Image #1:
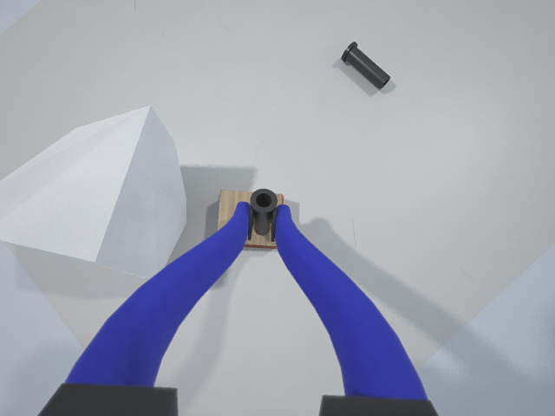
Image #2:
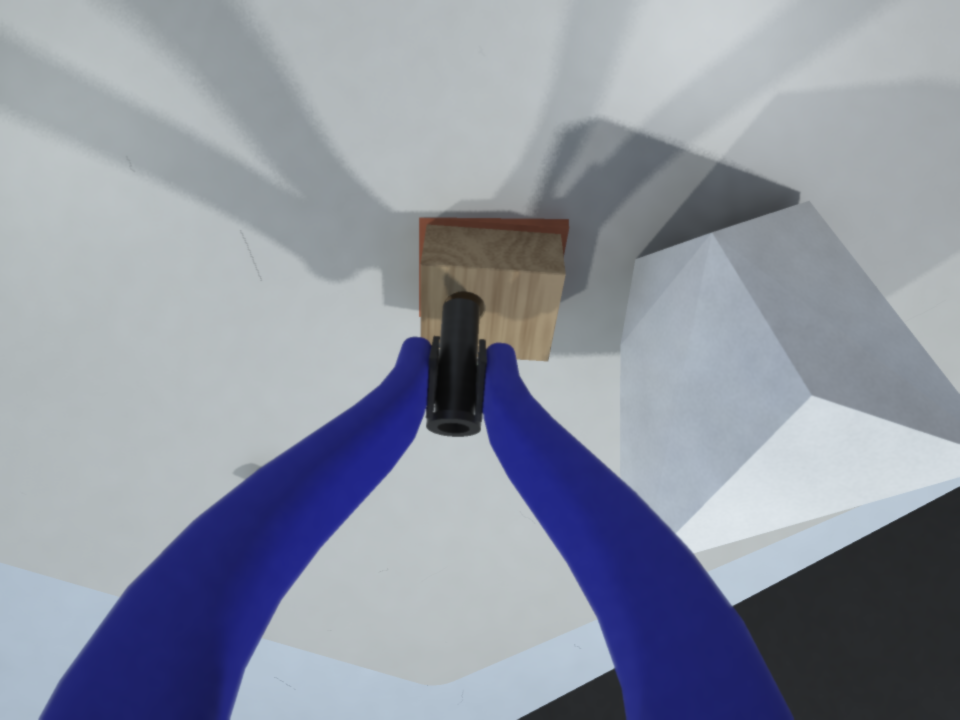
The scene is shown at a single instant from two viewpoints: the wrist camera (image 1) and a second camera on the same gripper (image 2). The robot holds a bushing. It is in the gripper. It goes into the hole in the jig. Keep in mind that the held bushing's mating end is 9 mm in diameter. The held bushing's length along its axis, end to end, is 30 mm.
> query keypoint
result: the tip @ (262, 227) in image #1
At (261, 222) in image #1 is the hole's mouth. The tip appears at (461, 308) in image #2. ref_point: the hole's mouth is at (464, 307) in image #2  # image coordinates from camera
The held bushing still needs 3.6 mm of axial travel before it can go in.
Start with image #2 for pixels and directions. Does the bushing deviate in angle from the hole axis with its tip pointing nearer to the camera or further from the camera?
Nearer
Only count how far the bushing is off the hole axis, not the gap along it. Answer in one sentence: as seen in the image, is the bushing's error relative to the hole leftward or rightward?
Its error is leftward.
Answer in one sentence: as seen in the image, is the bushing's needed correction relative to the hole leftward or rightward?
Its needed correction is rightward.
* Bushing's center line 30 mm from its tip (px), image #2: (453, 426)
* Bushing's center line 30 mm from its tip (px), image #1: (263, 200)
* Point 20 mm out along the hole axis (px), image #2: (460, 364)
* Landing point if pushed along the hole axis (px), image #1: (262, 228)
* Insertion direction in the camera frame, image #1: [-0.04, 0.10, 0.99]
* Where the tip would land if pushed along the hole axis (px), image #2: (461, 298)
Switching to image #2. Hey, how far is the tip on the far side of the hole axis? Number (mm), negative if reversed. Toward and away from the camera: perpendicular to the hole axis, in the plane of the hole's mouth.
-3
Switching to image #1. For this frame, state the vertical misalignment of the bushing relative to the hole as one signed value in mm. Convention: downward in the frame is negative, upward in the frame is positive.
-3 mm
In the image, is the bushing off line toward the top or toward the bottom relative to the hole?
Toward the bottom
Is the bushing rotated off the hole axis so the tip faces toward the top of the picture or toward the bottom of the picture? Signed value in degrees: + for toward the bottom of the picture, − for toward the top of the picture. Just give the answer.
21.1
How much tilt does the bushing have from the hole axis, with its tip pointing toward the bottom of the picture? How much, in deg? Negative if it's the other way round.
21.1
